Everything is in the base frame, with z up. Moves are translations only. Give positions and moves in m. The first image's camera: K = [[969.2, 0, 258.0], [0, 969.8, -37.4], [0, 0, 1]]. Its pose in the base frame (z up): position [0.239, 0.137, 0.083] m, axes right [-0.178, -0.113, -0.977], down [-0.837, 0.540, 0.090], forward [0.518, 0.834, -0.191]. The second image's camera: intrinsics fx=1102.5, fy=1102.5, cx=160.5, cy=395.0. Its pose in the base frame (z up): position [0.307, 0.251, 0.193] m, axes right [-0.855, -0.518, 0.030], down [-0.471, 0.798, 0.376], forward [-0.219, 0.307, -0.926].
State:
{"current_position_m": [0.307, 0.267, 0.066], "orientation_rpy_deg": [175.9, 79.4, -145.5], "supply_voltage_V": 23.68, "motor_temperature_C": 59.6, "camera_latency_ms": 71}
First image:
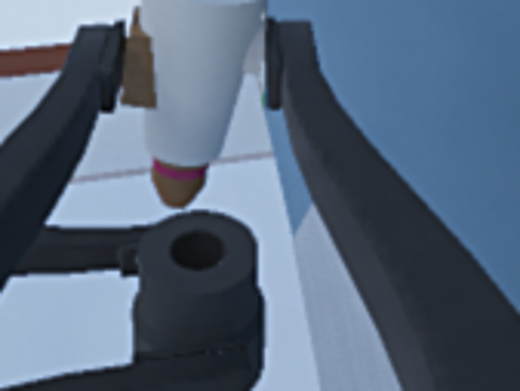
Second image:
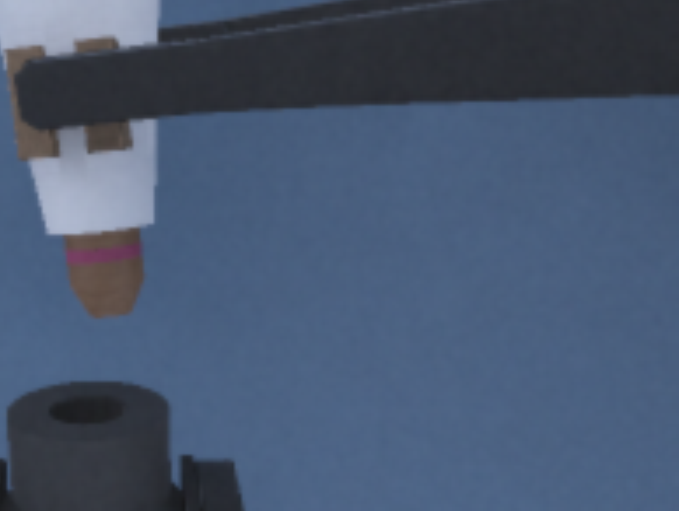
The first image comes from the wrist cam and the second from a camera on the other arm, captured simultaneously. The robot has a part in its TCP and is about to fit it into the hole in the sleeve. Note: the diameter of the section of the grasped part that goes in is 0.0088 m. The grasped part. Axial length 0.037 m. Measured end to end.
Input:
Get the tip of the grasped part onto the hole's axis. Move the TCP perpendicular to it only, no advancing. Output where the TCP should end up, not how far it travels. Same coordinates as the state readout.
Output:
[0.310, 0.269, 0.062]

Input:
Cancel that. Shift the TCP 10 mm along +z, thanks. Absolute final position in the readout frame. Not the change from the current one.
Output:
[0.307, 0.267, 0.076]
